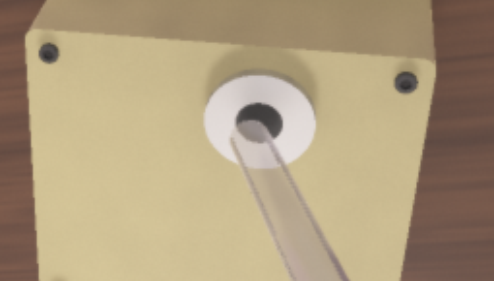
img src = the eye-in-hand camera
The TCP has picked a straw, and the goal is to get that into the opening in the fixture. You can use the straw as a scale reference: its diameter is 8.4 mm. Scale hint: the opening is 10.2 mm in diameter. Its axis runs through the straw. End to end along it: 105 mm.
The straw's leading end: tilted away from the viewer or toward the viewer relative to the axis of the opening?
Away

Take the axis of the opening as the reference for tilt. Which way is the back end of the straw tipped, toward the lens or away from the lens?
Toward the lens

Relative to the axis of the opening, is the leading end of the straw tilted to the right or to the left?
Left

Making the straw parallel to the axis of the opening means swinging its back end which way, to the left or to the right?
Left

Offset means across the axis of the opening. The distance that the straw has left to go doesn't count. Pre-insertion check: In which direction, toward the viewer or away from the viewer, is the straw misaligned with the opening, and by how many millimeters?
Toward the viewer, 1.5 mm

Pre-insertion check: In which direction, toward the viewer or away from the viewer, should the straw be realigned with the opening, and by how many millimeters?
Away from the viewer, 1.5 mm

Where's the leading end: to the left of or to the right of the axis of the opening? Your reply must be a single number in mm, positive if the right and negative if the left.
-1.4

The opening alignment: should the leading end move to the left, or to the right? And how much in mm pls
Right, 1.4 mm

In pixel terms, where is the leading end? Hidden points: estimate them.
(249, 138)

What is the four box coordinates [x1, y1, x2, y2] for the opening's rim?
[235, 102, 283, 143]

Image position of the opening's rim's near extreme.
(262, 103)

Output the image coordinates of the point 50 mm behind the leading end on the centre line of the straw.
(306, 254)

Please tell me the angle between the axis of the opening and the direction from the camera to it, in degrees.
32 deg

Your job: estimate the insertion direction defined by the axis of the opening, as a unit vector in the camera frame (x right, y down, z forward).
[0.27, -0.54, 0.80]

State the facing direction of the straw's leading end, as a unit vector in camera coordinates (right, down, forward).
[0.00, -0.39, 0.92]

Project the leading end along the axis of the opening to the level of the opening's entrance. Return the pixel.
(253, 116)
